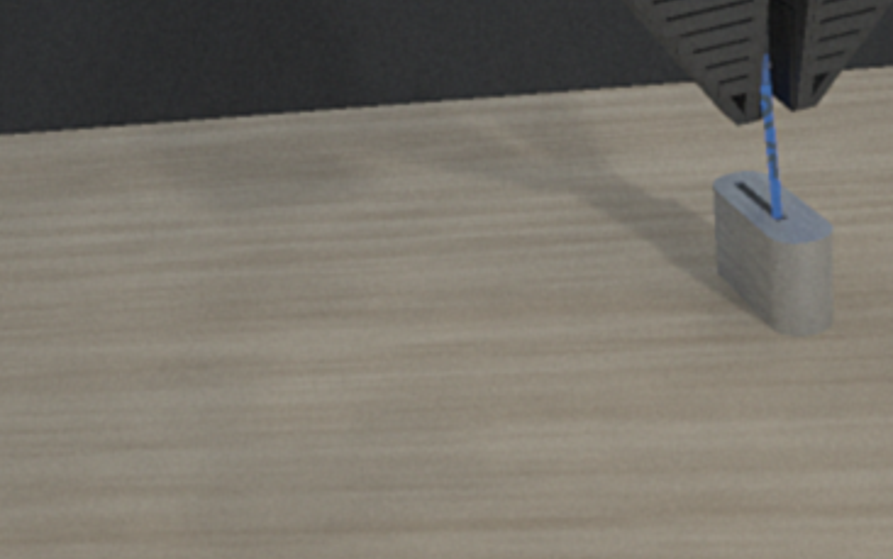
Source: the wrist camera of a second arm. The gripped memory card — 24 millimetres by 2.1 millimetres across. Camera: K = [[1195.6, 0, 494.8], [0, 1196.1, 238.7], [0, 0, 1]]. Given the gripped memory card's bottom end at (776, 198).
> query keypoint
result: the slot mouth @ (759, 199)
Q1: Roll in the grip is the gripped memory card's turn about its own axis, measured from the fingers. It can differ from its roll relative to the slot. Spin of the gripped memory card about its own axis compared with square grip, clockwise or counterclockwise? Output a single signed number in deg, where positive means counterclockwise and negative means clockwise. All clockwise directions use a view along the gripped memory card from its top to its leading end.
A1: -24

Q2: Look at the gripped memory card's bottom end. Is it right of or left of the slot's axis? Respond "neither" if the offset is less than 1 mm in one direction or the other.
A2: right

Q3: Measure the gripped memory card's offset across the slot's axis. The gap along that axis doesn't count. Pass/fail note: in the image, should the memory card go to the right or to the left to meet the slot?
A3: To the left

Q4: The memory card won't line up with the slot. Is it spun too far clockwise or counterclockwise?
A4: It's spun 25° too far clockwise.

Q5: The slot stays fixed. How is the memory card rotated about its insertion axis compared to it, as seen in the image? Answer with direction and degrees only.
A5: clockwise 25 degrees

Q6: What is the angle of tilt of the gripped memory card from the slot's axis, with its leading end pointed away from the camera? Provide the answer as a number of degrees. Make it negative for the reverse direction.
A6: -2

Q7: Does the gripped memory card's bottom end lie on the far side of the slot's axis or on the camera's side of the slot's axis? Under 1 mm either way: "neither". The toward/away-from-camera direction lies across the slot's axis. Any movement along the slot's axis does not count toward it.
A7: camera's side

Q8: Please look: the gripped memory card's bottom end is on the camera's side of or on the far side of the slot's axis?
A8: camera's side

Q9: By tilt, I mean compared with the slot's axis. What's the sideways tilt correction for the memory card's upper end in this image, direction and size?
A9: Right, 4°

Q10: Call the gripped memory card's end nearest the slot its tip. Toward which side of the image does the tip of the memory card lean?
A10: Right

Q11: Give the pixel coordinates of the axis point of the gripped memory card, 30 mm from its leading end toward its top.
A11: (765, 77)

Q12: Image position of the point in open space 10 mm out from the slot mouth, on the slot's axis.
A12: (758, 162)

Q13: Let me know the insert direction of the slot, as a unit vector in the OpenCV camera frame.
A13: [0.12, 0.89, 0.43]

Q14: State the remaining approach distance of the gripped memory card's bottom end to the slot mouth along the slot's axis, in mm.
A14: 3 mm

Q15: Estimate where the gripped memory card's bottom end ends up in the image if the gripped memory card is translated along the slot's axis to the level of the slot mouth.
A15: (776, 210)
